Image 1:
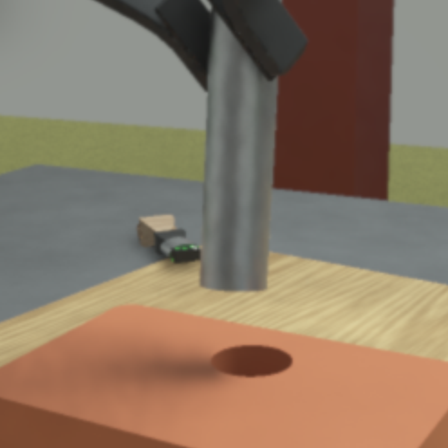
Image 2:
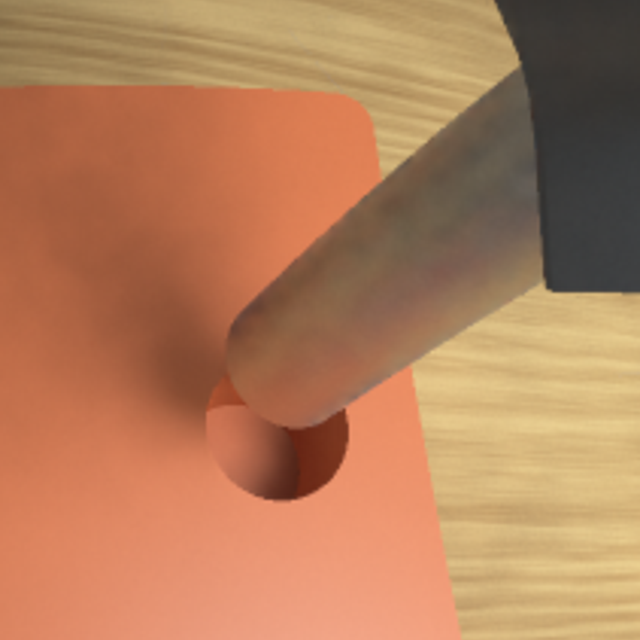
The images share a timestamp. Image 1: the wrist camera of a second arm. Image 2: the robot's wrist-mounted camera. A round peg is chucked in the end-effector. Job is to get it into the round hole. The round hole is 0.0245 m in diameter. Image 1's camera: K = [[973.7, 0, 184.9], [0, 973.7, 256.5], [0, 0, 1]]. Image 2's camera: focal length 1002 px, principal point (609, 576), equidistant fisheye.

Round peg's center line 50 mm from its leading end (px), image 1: (241, 111)
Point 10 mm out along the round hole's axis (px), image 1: (251, 329)
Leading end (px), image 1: (233, 286)
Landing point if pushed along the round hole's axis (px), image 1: (234, 364)
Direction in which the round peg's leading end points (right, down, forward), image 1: [-0.04, 0.99, 0.12]
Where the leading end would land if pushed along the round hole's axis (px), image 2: (245, 411)
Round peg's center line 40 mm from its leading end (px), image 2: (457, 231)
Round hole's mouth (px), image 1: (251, 360)
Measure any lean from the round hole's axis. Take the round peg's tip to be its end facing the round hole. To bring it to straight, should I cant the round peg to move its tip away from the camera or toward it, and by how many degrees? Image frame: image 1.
Tip away from the camera, 10°
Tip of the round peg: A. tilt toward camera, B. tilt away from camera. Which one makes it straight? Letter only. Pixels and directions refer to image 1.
B
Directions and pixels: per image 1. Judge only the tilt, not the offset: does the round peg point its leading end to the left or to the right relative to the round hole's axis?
Left
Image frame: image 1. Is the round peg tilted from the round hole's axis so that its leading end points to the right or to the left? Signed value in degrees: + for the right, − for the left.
-3
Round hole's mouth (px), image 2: (278, 426)
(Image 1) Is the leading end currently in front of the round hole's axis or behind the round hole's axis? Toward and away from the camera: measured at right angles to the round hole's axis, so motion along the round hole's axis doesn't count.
In front
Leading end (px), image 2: (288, 361)
